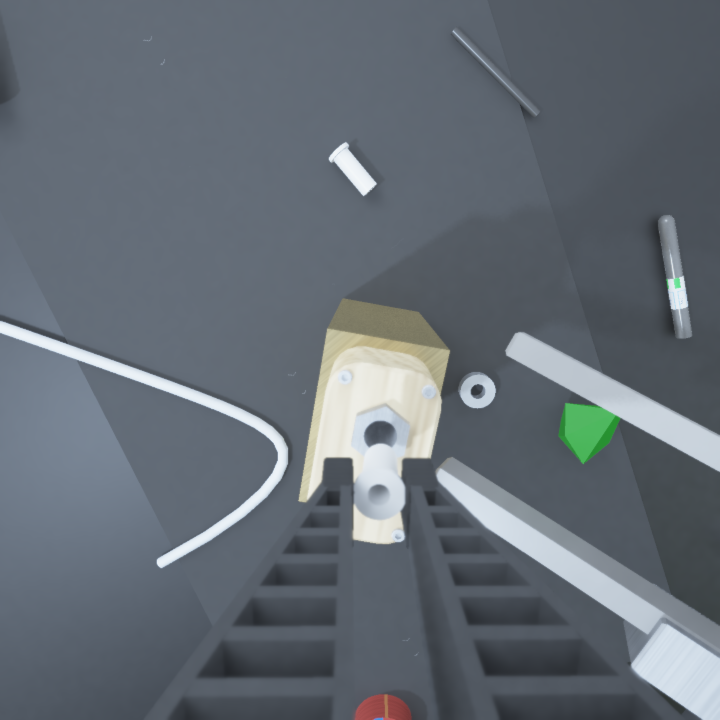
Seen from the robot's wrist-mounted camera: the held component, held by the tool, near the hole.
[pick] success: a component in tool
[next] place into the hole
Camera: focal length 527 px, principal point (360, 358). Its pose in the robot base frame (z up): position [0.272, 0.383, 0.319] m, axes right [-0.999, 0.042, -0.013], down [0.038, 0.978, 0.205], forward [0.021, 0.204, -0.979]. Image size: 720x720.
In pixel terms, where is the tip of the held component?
(380, 459)

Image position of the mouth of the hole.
(380, 436)

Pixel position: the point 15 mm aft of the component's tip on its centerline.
(379, 477)

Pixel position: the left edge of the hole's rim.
(363, 437)

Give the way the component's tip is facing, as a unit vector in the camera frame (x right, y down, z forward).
[0.06, -0.12, 0.99]

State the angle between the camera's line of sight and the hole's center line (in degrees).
20.2

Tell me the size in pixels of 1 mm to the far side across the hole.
2.9

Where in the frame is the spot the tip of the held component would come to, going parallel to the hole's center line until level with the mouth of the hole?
(379, 445)

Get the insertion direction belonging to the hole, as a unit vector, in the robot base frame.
[0.00, 0.00, -1.00]

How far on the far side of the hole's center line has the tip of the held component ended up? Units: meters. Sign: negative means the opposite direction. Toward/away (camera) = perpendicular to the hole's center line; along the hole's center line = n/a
0.0031

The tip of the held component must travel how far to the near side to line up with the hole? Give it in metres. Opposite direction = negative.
0.0031

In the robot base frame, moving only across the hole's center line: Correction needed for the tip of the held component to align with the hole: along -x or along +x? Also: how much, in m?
0.0003 m -x

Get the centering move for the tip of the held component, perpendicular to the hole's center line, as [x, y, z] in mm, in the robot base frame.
[-0.3, -3.1, 0.0]

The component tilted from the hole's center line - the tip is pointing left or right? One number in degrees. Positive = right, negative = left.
2.1

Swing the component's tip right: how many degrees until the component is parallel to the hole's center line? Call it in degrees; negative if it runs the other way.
-2.1

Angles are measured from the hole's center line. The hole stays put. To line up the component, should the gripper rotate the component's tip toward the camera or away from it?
Rotate the tip 4.8° toward the camera.

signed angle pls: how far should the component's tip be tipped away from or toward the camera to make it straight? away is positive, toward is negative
-4.8°

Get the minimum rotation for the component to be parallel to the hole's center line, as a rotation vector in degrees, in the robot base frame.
[-5, -2, 0]

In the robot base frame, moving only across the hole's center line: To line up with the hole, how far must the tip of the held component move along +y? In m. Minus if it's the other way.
-0.0031
